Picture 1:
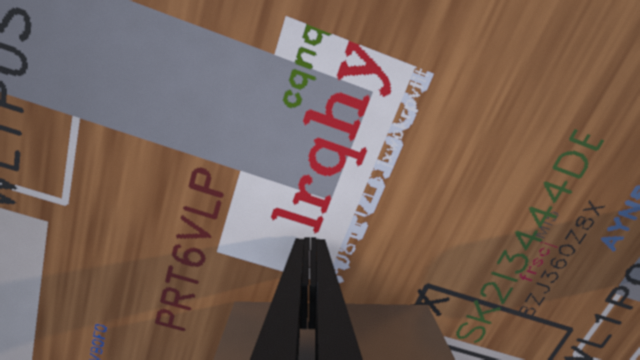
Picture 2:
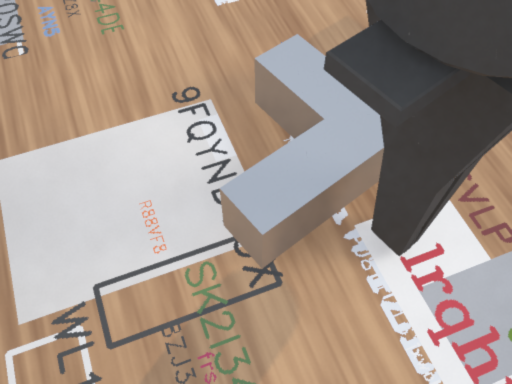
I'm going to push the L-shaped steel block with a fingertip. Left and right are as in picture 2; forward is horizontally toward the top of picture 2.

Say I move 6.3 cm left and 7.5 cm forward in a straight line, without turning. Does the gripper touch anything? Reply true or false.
true
